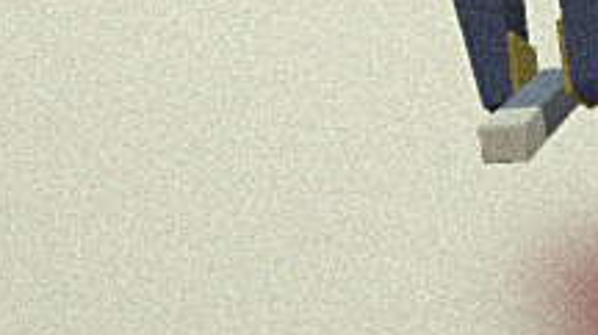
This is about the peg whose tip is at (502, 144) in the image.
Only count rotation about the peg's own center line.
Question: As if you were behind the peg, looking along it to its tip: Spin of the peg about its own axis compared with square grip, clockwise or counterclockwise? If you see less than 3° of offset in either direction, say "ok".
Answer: counterclockwise
